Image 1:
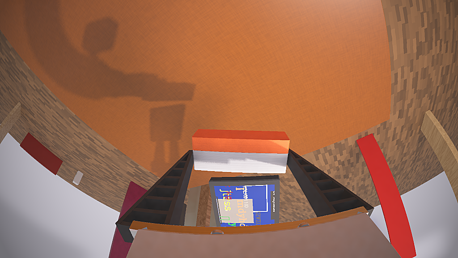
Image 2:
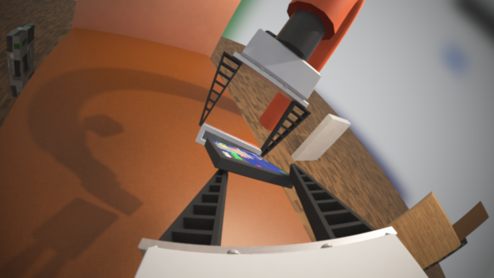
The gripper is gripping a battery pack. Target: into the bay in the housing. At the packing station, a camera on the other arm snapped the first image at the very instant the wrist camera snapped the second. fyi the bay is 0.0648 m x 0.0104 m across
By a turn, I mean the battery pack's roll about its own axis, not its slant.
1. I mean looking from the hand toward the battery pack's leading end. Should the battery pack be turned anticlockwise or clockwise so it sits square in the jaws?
anticlockwise
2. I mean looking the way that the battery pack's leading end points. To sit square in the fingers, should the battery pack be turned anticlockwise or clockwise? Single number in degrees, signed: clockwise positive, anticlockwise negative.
-21
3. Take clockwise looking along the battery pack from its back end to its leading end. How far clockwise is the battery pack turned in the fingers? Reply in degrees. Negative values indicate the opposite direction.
21
